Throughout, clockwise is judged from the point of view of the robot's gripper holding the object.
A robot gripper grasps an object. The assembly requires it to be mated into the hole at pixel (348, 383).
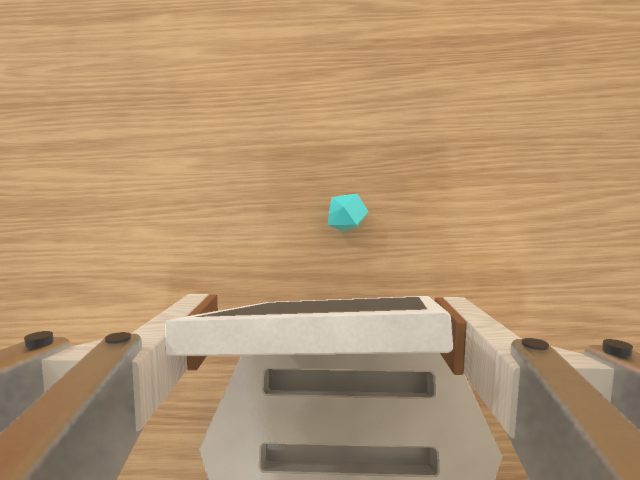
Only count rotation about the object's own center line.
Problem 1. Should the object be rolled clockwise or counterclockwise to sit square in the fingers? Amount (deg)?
clockwise, 3 degrees
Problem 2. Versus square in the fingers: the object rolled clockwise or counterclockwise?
counterclockwise
